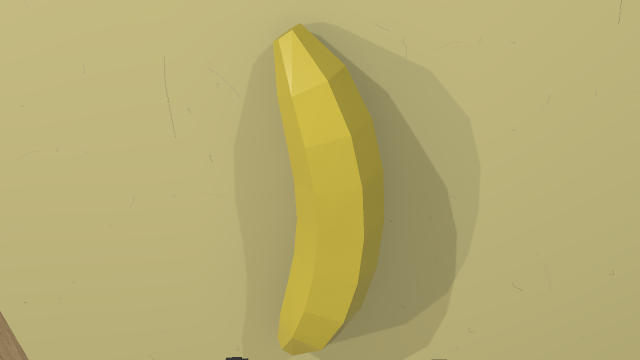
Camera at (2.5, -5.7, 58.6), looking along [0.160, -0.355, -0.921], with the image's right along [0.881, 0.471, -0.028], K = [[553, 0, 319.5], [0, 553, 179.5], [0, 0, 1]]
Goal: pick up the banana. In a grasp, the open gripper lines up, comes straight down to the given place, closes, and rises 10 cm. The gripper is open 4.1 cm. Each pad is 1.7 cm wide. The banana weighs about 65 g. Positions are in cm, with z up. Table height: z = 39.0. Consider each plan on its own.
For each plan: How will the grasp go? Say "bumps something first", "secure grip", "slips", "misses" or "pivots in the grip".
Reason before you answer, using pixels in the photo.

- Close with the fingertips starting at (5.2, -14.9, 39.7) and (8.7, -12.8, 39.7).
Open fingertips: (282, 212) and (390, 211)
Their height above the table: 0.7 cm
Way in: clear.
The fingers overlap it by 2.1 cm from their tips.
Width at the pads: 3.2 cm
Once gripped, the pads press on it head-on.
Weight: about 65 g
Center of mass: (328, 217), 0.5 cm horizontally from the middle of where it's gripped
The pads can hold that.
Answer: secure grip

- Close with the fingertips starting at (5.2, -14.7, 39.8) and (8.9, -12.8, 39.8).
Open fingertips: (286, 210) and (394, 212)
Their height above the table: 0.8 cm
Way in: clear.
The fingers overlap it by 2.0 cm from their tips.
Width at the pads: 3.2 cm
Once gripped, the pads press on it head-on.
Weight: about 65 g
Center of mass: (328, 217), 0.5 cm horizontally from the middle of where it's gripped
The pads can hold that.
Answer: secure grip

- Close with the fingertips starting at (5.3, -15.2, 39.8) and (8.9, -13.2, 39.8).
Open fingertips: (282, 221) and (390, 222)
Their height above the table: 0.8 cm
Way in: clear.
The fingers overlap it by 2.0 cm from their tips.
Width at the pads: 3.3 cm
Once gripped, the pads press on it head-on.
Weight: about 65 g
Center of mass: (328, 217), 0.5 cm horizontally from the middle of where it's gripped
The pads can hold that.
Answer: secure grip

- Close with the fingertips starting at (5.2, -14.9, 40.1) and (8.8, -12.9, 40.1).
Open fingertips: (282, 218) and (391, 218)
Their height above the table: 1.1 cm
Way in: clear.
The fingers overlap it by 1.7 cm from their tips.
Width at the pads: 3.2 cm
Once gripped, the pads press on it head-on.
Weight: about 65 g
Center of mass: (328, 217), 0.5 cm horizontally from the middle of where it's gripped
The pads can hold that.
Answer: secure grip
